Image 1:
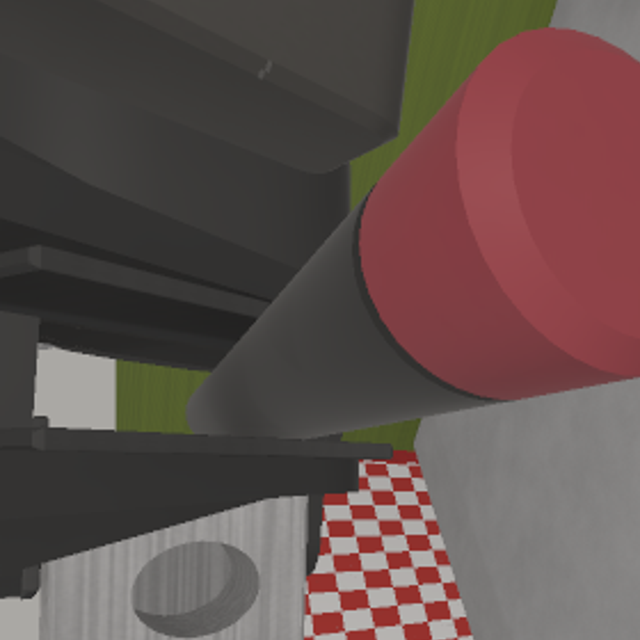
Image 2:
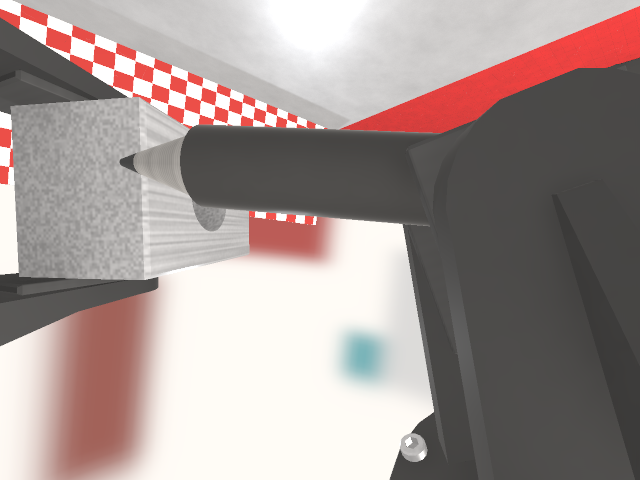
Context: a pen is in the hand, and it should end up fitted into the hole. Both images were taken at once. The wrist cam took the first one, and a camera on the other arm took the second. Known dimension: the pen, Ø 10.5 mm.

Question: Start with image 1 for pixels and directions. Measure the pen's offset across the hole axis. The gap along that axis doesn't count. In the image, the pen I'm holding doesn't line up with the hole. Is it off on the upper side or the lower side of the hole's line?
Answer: upper
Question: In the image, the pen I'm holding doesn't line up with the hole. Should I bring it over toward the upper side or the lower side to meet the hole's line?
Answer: lower
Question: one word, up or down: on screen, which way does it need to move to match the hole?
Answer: down
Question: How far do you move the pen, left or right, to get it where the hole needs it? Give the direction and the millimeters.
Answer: 4 mm left
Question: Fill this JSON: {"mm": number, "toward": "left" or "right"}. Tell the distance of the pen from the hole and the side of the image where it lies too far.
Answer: {"mm": 4, "toward": "right"}
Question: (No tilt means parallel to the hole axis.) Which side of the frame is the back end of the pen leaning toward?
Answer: Left
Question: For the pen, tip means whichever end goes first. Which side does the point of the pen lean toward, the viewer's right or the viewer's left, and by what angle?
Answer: The viewer's right, 5°
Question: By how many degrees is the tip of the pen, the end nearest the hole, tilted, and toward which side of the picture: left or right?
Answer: 5° to the right
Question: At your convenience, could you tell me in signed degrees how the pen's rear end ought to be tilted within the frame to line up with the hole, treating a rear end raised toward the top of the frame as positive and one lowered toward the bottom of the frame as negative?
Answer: -2°
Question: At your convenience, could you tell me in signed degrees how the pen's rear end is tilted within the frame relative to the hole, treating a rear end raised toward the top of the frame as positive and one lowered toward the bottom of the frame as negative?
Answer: +2°
